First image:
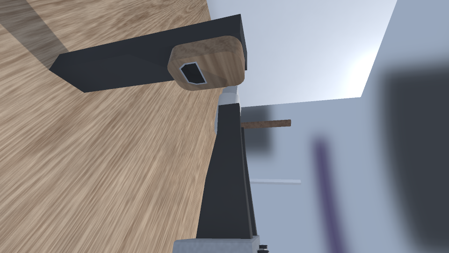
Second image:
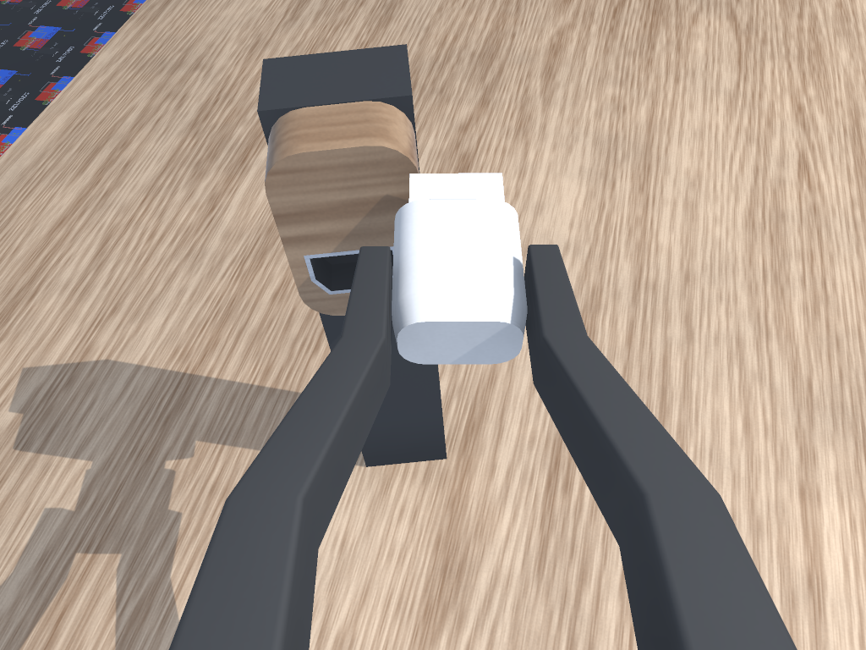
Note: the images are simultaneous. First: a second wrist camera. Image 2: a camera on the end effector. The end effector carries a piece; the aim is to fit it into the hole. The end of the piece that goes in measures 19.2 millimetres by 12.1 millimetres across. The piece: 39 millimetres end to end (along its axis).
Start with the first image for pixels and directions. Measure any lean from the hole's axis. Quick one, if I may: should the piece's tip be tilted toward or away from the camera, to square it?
Toward

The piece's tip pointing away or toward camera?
away

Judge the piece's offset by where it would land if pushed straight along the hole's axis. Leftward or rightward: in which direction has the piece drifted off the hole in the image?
Rightward

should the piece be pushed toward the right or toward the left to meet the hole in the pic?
toward the left

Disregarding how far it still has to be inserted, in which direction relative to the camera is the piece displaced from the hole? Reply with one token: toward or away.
away

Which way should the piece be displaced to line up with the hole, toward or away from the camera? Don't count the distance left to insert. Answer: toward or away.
toward

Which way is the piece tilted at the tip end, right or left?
Right

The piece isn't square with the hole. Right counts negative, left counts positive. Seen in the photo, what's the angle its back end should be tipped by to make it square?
-4°

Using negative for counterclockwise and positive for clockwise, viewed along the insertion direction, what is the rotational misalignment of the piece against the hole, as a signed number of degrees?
+3°

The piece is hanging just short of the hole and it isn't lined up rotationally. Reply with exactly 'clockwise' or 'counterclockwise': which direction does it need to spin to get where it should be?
counterclockwise

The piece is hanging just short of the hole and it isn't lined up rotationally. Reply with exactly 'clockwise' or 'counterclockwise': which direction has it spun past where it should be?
clockwise
